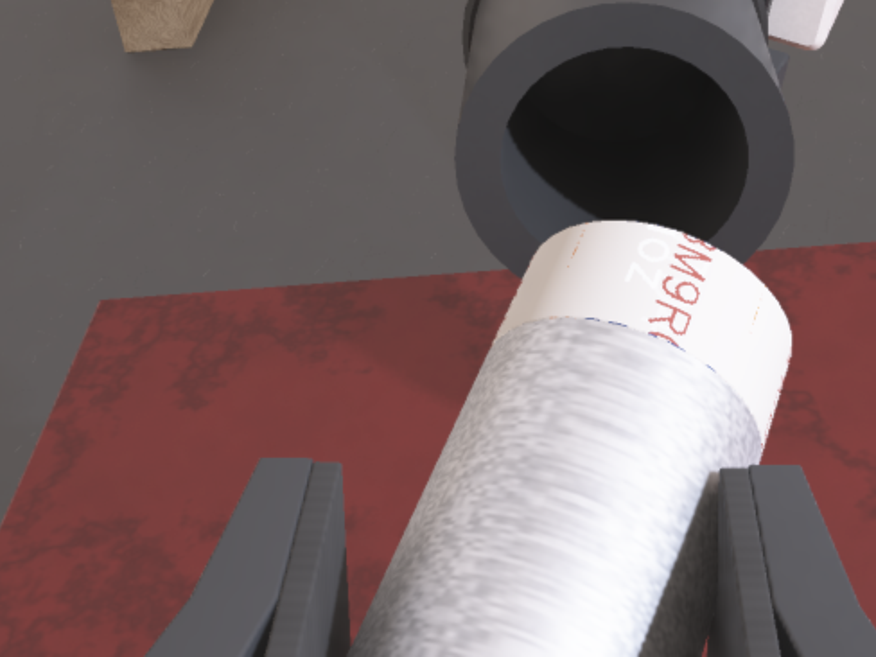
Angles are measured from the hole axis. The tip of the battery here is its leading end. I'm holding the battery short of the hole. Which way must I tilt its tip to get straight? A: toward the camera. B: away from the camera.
B

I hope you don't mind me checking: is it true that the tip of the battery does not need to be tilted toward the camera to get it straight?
Yes

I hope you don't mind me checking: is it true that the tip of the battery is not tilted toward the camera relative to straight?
No

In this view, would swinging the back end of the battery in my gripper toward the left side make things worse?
Yes

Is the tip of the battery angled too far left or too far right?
Too far right

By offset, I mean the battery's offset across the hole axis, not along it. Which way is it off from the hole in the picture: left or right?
Right

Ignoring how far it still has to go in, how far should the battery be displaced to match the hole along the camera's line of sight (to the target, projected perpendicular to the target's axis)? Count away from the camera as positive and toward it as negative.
-5 mm

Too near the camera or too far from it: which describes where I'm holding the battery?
Too far from it.
